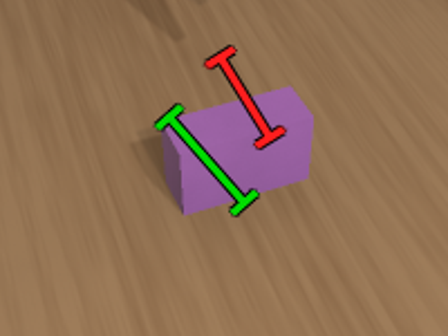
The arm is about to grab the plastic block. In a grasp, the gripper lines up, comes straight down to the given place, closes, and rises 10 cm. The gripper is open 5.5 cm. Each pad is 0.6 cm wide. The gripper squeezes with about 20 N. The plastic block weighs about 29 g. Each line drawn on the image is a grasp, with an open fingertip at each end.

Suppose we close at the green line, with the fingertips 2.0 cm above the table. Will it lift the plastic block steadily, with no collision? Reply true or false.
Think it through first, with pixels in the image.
Open fingertips: (169, 117) and (244, 202)
Way in: clear.
The fingers overlap it by 1.0 cm from their tips.
Width at the pads: 2.0 cm
Once gripped, the pads press on it head-on.
Weight: about 29 g
Center of mass: (237, 150), 1.6 cm horizontally from the middle of where it's gripped
The pads can hold that.
Answer: true
